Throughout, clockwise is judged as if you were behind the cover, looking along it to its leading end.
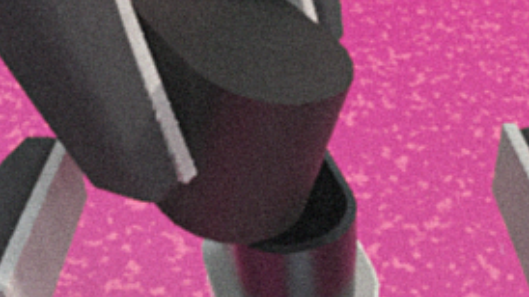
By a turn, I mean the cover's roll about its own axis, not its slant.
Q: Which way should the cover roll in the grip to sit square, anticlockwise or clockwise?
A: Anticlockwise
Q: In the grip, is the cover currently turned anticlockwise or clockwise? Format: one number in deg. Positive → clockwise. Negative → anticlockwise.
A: 16
